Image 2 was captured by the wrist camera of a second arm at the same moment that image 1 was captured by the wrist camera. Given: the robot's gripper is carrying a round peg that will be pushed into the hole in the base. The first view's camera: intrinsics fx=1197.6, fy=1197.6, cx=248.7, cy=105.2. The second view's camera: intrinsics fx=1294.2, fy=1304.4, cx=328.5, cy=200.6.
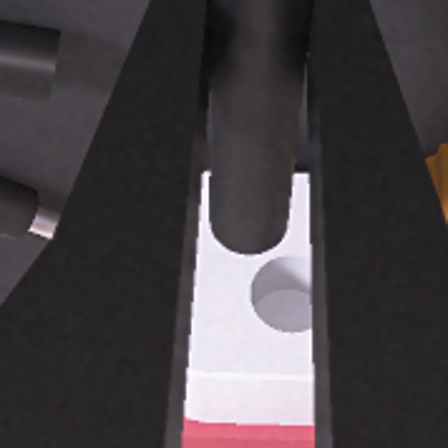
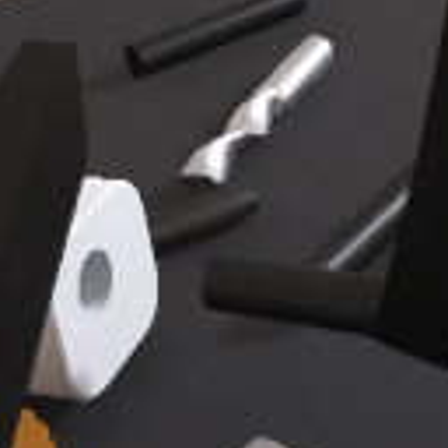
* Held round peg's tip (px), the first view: (248, 220)
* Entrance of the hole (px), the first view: (291, 293)
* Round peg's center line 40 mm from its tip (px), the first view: (258, 61)
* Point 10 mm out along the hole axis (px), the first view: (294, 269)
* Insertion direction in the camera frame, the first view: [-0.01, 0.53, 0.85]
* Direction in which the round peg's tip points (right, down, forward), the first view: [-0.03, 0.58, 0.82]
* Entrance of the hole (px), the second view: (95, 282)
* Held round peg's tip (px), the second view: (214, 280)
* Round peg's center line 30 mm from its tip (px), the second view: (350, 302)
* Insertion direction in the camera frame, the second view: [-0.94, -0.07, 0.33]
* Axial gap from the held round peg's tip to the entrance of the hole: 23.7 mm
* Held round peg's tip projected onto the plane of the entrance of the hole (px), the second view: (113, 270)
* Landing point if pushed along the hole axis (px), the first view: (247, 282)
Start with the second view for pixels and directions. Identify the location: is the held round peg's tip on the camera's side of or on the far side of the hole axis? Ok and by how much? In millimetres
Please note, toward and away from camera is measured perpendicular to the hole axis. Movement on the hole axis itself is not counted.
Far side, 7.1 mm
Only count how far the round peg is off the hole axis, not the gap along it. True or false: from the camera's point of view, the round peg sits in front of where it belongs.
False
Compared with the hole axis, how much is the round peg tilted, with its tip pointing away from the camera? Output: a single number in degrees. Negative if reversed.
-1.2
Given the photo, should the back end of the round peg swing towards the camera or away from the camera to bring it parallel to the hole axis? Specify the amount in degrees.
Towards, 1.2°
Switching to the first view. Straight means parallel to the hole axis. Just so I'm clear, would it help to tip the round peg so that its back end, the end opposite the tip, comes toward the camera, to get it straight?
Yes
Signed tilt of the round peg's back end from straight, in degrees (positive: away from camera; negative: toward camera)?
+3.5°
